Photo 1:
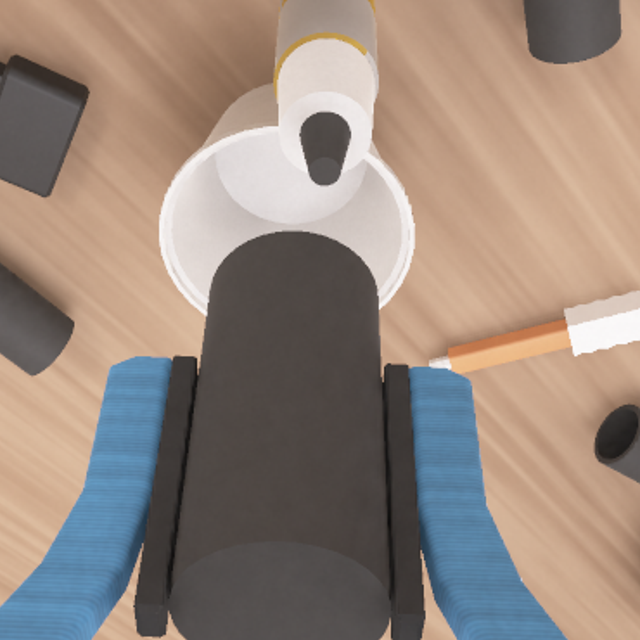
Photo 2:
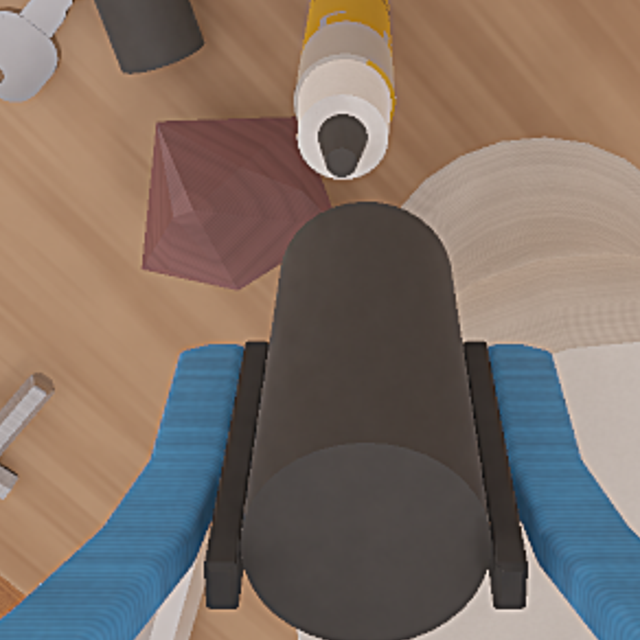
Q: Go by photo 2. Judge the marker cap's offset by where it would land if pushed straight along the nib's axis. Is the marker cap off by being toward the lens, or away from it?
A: Away from the lens, 1 mm.
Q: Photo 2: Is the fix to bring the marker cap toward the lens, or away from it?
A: Toward the lens, 1 mm.
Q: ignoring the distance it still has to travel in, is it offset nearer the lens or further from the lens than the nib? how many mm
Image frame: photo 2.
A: further from the lens, 1 mm
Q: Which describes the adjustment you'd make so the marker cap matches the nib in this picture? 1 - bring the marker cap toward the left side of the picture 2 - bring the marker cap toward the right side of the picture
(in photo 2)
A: 1
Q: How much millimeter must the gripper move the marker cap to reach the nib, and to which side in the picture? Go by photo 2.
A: 3 mm to the left
